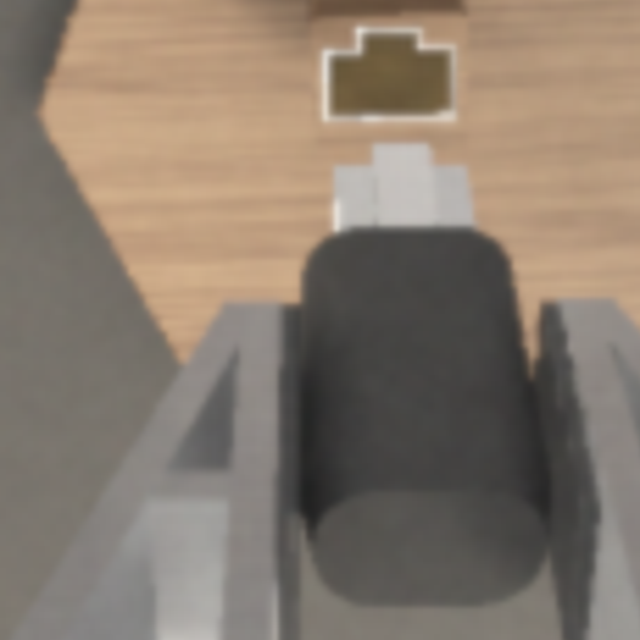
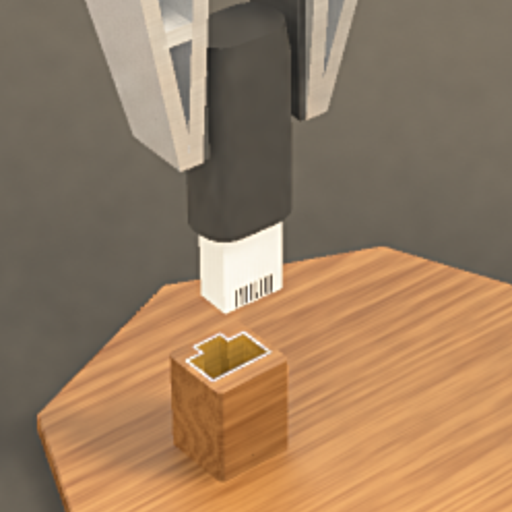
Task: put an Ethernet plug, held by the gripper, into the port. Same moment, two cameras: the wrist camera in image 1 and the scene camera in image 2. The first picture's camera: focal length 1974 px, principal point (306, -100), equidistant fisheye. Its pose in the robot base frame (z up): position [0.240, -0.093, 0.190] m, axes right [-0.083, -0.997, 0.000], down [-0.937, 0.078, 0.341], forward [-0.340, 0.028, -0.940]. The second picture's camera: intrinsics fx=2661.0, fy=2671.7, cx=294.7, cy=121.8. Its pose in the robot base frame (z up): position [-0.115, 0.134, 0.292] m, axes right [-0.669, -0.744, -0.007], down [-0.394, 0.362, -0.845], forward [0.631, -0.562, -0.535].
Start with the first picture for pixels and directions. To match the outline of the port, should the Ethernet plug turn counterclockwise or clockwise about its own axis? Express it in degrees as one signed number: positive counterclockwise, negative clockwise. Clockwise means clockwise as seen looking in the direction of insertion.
2
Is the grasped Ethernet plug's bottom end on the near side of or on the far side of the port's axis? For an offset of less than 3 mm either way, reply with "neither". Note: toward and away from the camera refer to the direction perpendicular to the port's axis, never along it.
Far side
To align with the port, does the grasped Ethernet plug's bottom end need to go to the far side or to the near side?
Near side
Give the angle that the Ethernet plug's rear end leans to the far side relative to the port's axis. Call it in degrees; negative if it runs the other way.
0
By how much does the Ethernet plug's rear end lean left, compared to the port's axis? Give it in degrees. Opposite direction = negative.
0
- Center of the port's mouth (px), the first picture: (390, 84)
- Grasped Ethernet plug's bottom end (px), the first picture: (399, 196)
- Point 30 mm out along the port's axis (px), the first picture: (404, 239)
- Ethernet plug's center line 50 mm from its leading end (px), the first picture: (429, 545)
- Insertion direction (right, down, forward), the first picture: [0.00, -0.34, 0.94]
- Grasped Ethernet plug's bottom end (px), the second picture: (241, 292)
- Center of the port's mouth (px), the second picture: (228, 356)
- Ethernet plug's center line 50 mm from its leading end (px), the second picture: (236, 27)
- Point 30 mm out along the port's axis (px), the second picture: (224, 207)
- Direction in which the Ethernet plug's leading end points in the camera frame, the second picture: [0.01, 0.84, 0.53]
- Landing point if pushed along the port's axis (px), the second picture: (243, 367)
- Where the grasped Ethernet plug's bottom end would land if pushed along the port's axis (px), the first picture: (392, 120)
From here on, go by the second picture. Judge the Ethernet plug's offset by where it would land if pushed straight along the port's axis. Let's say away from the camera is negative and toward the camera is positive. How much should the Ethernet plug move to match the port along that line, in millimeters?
-3.0 mm
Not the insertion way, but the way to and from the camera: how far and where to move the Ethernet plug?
3.0 mm farther from the camera
